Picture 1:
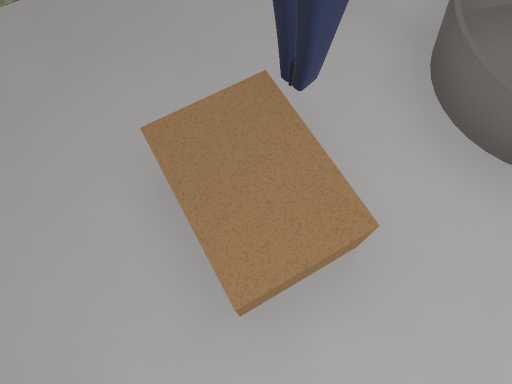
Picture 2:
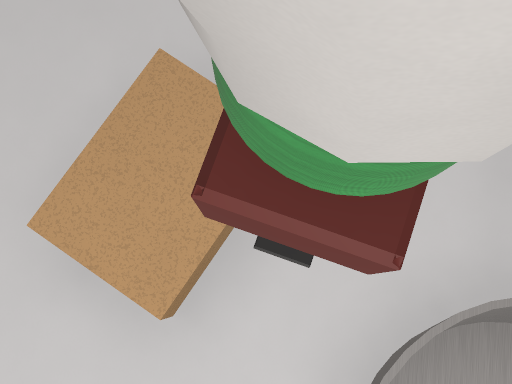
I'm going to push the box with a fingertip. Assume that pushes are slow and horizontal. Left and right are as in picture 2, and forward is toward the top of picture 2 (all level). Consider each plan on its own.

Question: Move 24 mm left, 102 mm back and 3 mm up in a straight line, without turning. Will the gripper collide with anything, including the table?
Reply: No

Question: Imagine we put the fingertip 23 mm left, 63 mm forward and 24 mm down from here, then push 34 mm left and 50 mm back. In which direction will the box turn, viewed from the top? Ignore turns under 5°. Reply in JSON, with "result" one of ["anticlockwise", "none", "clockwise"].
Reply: {"result": "none"}

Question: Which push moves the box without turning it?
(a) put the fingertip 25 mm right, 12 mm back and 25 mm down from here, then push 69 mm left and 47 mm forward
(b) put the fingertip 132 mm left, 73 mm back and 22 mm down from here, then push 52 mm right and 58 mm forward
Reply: (b)
